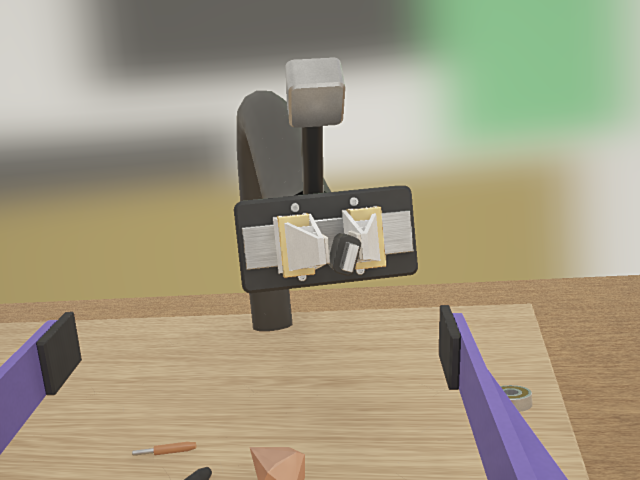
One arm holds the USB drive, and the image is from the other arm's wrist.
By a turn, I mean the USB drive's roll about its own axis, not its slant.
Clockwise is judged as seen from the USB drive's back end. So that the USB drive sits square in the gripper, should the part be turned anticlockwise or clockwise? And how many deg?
20 degrees clockwise
